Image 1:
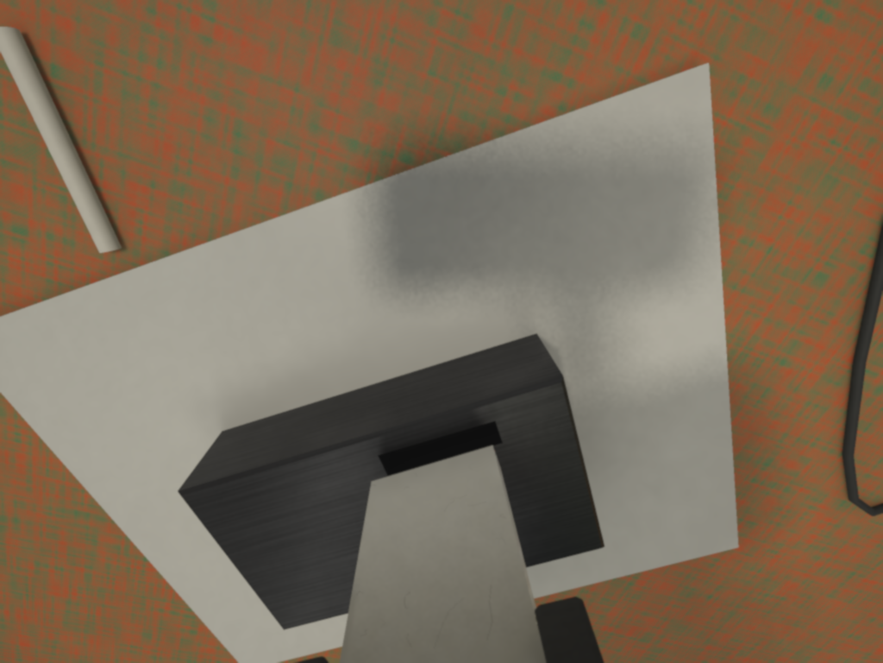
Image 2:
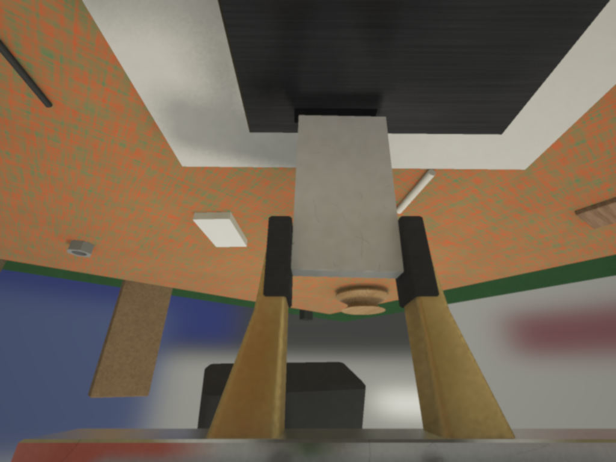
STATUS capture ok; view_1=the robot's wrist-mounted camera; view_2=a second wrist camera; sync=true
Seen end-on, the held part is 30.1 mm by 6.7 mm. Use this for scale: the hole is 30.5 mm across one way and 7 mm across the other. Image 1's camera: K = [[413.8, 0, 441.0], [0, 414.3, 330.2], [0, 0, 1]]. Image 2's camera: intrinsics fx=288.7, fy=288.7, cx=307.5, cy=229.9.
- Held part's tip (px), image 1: (435, 473)
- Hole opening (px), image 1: (440, 449)
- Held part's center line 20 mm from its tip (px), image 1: (438, 544)
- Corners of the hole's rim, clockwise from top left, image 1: (377, 455), (495, 420), (502, 443), (387, 476)
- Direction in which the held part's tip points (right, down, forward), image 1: [-0.04, -0.35, 0.93]
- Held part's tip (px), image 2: (341, 122)
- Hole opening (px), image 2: (334, 115)
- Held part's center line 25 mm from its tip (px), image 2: (343, 181)
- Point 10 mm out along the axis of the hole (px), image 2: (335, 136)
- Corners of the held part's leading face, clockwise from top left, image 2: (298, 114), (385, 116), (381, 130), (299, 128)
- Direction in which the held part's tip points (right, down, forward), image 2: [0.03, -0.91, 0.41]
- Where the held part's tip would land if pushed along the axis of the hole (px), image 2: (340, 111)
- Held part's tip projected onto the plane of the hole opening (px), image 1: (435, 457)
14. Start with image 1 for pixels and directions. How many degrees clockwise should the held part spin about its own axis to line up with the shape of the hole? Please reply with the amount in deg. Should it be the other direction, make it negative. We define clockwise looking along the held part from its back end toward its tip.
0.0
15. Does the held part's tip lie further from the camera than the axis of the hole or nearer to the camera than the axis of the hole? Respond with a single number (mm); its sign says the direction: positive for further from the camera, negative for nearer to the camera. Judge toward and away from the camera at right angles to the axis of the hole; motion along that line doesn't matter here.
2.6
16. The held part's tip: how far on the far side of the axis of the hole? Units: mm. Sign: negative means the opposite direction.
2.6
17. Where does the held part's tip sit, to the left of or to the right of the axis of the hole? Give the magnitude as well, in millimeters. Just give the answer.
1.3 mm left
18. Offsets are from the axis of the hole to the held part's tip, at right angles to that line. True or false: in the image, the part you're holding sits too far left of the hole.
True
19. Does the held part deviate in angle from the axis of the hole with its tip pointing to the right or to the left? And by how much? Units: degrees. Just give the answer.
0.2° left
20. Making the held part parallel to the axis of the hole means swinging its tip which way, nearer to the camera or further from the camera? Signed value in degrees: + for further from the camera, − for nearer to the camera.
-2.2
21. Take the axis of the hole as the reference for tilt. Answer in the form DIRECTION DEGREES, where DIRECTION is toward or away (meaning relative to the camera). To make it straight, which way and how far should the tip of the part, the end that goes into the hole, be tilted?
toward 2.2
